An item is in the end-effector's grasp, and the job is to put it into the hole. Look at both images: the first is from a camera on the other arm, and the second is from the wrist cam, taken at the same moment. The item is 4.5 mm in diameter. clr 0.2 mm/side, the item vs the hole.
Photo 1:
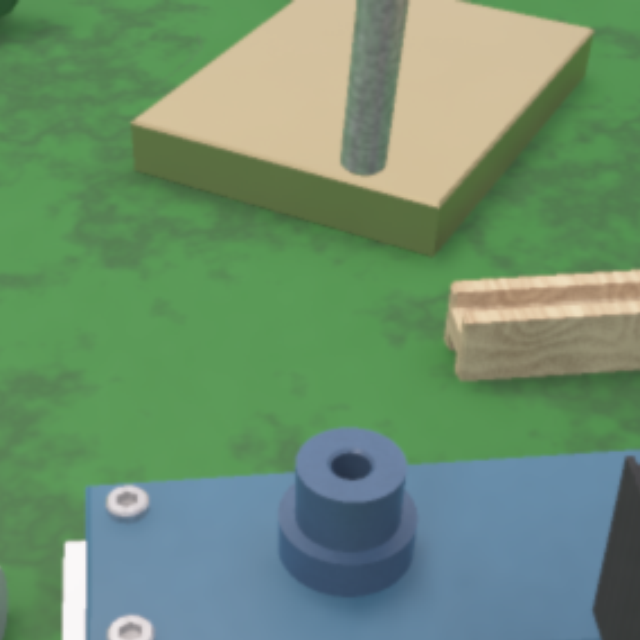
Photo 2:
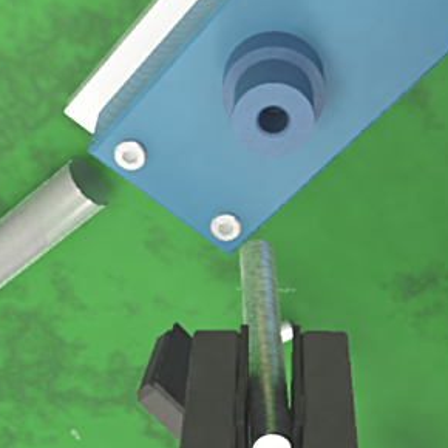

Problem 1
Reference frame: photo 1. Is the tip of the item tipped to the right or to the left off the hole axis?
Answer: left
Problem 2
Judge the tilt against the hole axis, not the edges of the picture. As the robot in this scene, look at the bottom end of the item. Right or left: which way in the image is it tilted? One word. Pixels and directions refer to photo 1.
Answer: left
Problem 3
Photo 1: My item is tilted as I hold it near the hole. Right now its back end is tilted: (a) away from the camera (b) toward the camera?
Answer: b
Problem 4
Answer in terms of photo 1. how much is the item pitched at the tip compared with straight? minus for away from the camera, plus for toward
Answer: -2°
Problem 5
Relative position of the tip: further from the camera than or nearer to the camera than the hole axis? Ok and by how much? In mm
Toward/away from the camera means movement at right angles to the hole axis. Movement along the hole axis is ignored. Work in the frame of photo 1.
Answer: further, 2 mm
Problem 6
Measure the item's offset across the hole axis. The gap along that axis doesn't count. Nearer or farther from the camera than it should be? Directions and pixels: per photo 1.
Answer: farther
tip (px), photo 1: (362, 165)
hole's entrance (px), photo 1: (351, 463)
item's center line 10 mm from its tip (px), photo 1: (374, 65)
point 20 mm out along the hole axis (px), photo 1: (361, 322)
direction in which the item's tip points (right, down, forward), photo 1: [-0.04, 0.67, 0.74]
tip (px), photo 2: (256, 252)
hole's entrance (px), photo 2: (273, 121)
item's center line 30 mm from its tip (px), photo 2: (269, 409)
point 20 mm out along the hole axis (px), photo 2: (272, 190)
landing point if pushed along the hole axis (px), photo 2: (260, 115)
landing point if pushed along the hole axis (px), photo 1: (344, 451)
